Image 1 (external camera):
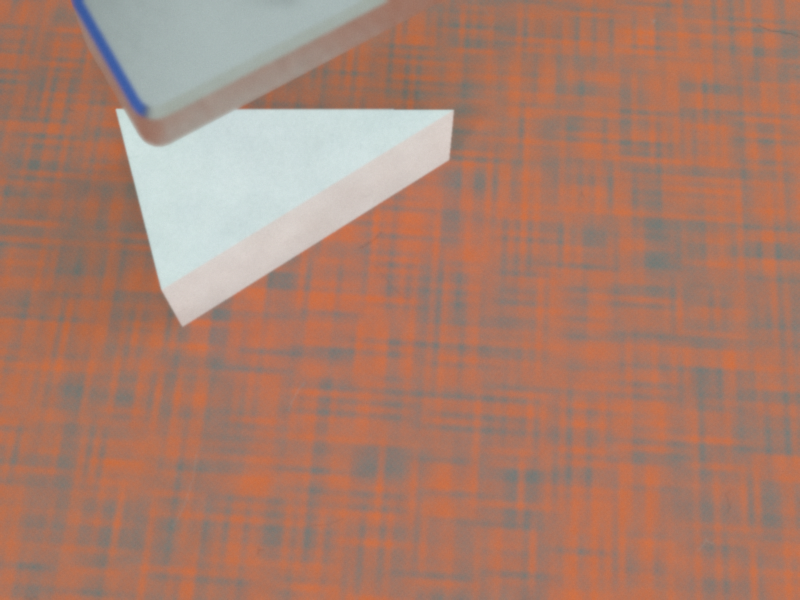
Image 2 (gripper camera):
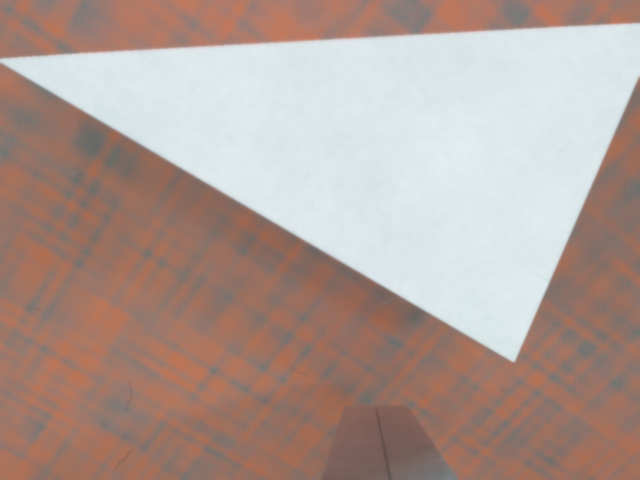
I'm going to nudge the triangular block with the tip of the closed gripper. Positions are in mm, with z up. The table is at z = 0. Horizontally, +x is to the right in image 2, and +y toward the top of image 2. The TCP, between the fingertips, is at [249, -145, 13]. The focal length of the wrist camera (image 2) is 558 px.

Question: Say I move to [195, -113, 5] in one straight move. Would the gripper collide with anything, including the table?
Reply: No.
